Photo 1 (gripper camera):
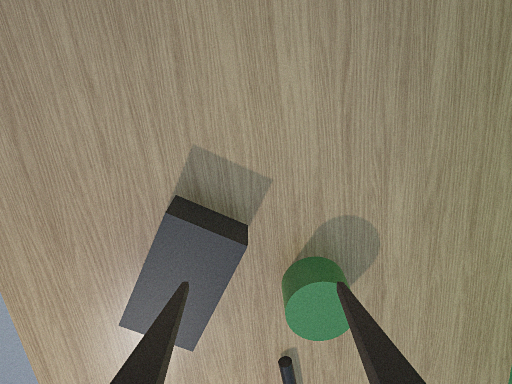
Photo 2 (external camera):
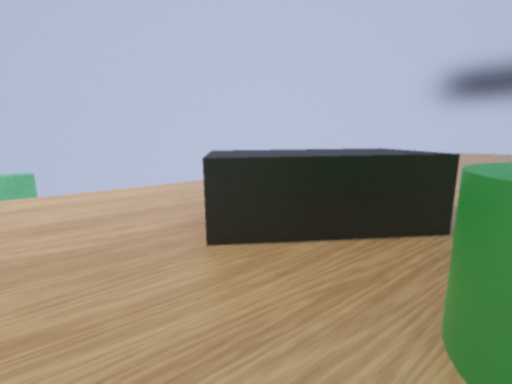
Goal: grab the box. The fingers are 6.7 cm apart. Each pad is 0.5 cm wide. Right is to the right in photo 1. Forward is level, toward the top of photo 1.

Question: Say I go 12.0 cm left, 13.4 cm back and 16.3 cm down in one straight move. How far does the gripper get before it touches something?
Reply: About 20.8 cm
